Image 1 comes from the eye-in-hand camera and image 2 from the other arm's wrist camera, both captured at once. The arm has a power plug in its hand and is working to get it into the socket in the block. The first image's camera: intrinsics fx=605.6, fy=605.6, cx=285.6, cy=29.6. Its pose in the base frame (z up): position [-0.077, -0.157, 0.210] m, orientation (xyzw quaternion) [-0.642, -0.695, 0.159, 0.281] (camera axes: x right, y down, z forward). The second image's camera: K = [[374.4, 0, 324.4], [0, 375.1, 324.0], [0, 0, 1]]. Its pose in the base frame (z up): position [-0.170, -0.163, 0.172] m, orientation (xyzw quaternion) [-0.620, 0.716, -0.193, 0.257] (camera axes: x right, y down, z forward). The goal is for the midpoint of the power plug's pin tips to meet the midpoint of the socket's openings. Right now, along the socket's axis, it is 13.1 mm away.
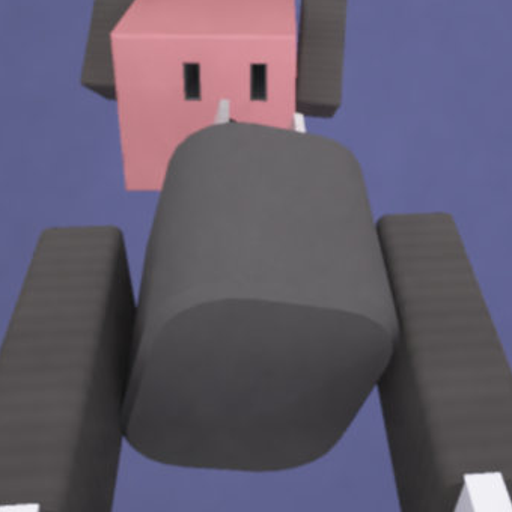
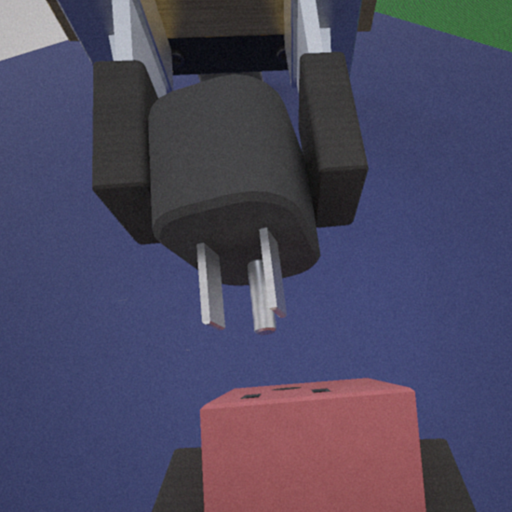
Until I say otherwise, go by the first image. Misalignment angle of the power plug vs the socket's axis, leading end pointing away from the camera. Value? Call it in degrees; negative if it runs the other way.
-9.8

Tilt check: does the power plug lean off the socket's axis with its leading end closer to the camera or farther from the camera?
closer

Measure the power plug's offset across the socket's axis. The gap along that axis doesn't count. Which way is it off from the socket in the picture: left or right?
Right

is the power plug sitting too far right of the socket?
yes

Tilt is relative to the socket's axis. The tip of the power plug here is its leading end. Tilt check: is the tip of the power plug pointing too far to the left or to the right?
left

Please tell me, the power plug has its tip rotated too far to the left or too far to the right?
Too far to the left.

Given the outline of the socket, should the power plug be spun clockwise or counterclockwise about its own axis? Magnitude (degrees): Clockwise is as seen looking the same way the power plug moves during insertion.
15.5° counterclockwise
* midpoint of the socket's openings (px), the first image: (226, 106)
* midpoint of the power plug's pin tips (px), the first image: (249, 142)
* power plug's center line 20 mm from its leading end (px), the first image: (251, 234)
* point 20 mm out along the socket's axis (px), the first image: (215, 164)
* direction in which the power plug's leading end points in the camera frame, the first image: [-0.06, -0.52, 0.85]
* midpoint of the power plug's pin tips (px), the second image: (255, 326)
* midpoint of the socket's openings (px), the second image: (286, 390)
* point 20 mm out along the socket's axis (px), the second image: (280, 291)
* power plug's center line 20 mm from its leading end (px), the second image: (246, 236)
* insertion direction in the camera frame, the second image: [0.07, 0.99, -0.09]
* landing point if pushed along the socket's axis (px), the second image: (259, 393)
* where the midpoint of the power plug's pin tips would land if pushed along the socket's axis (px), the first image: (252, 106)
